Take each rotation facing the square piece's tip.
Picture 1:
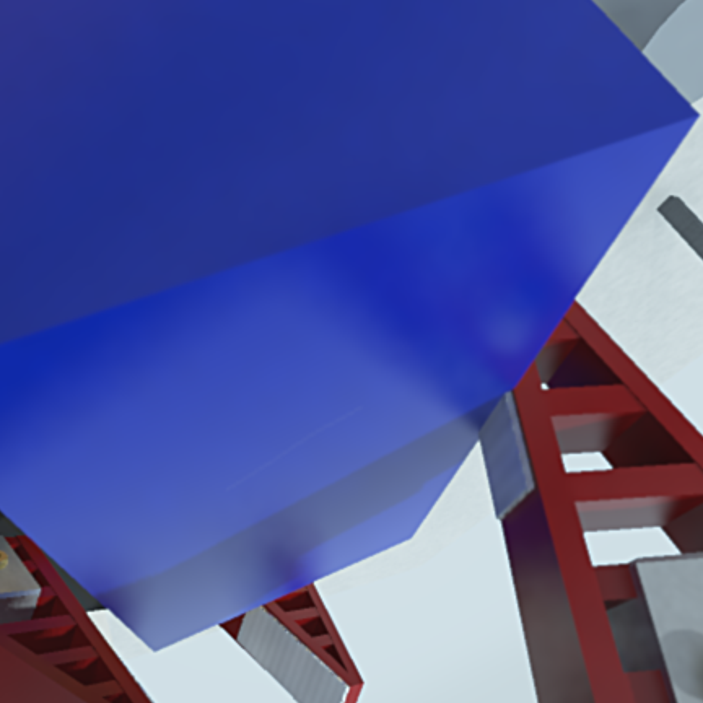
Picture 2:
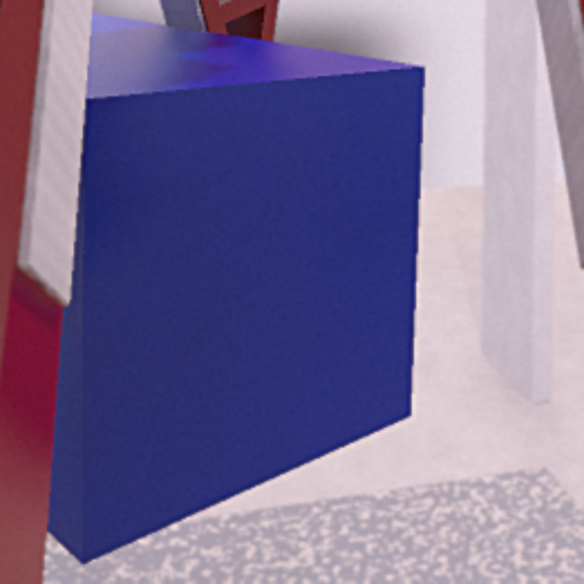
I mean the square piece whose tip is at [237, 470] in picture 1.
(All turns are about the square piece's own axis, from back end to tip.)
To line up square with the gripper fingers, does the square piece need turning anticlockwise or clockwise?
Anticlockwise
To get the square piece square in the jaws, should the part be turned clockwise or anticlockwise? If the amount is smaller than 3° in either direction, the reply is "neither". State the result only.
Anticlockwise
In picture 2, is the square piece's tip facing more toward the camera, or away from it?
Toward
